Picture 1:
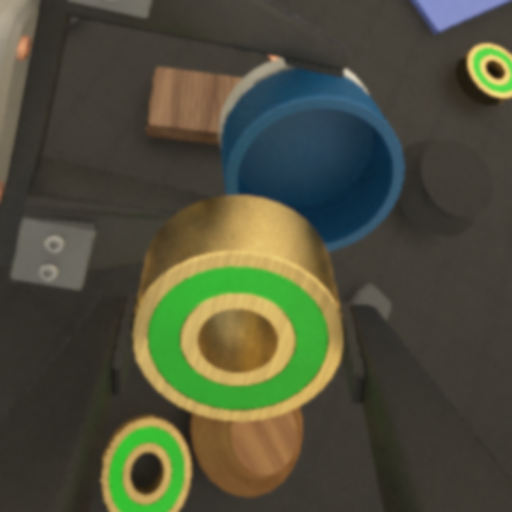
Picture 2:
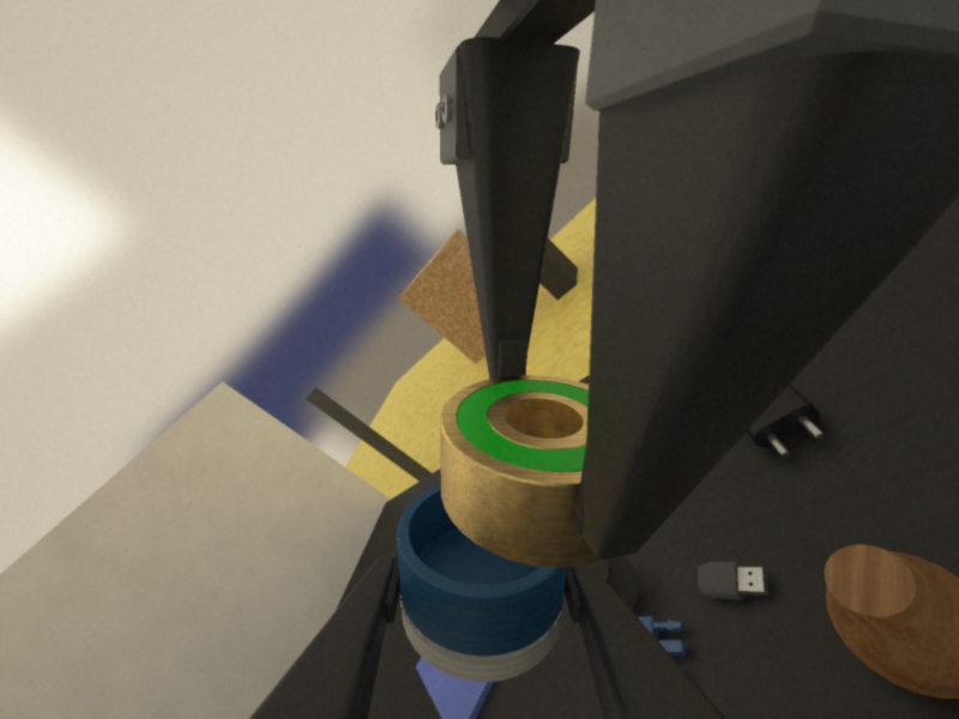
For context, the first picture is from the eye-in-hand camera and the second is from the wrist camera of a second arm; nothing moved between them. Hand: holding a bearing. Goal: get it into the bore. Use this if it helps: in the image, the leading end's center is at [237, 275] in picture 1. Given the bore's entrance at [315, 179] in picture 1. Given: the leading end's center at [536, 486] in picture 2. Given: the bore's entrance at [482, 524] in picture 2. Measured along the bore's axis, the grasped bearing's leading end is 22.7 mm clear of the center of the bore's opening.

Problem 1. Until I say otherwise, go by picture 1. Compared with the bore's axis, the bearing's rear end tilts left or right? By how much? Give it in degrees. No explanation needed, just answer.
5° left
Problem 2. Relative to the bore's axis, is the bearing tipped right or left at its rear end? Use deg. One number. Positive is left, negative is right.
5
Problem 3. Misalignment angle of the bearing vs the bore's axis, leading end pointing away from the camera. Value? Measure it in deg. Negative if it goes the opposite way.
2
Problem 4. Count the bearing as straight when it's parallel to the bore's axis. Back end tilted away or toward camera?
toward
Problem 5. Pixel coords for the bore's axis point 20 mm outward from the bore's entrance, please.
[338, 241]
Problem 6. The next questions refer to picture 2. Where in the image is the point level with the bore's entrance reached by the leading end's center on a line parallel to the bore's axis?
[531, 585]
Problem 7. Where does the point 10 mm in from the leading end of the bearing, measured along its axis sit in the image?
[541, 439]
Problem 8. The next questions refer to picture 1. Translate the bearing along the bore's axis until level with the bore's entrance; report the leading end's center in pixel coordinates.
[228, 200]
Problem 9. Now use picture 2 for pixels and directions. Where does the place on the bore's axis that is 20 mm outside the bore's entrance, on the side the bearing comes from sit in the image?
[483, 450]
